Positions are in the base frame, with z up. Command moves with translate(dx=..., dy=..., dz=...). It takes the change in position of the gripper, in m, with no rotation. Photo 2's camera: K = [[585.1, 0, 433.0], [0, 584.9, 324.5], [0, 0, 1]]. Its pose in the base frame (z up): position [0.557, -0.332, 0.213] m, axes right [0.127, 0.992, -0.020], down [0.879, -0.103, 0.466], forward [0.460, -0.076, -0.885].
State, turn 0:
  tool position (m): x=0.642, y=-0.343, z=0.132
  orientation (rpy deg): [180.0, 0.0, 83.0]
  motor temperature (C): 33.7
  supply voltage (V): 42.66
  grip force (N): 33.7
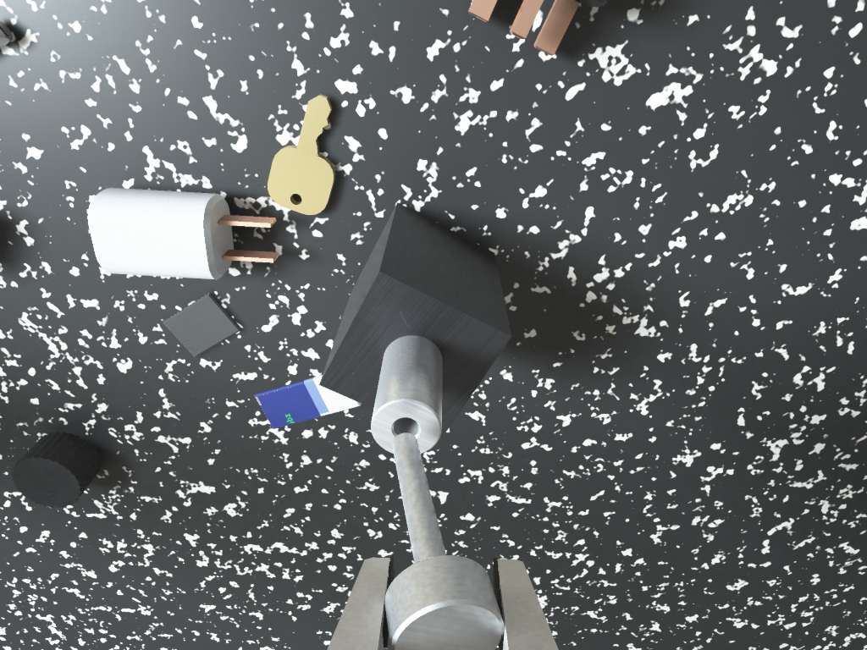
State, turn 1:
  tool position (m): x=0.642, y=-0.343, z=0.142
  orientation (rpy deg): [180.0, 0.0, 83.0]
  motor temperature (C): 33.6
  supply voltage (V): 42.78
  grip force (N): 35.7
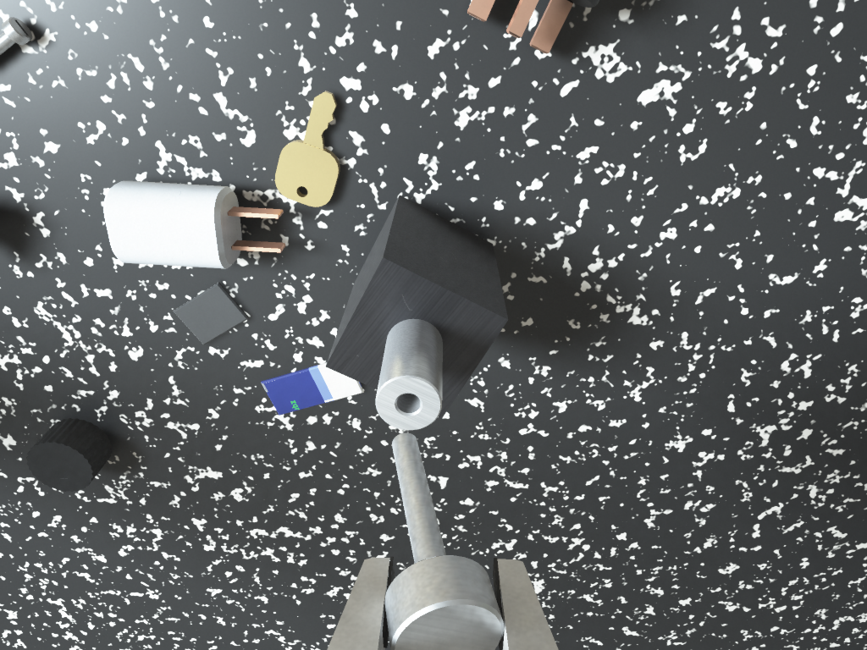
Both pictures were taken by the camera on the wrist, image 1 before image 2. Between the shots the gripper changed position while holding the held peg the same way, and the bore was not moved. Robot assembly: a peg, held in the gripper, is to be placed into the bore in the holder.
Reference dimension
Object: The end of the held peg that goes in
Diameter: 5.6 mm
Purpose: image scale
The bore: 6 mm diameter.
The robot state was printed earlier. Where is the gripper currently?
x=0.642, y=-0.343, z=0.142

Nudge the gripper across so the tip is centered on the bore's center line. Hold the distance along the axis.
translate(dx=0.002, dy=0.000, dz=0.000)
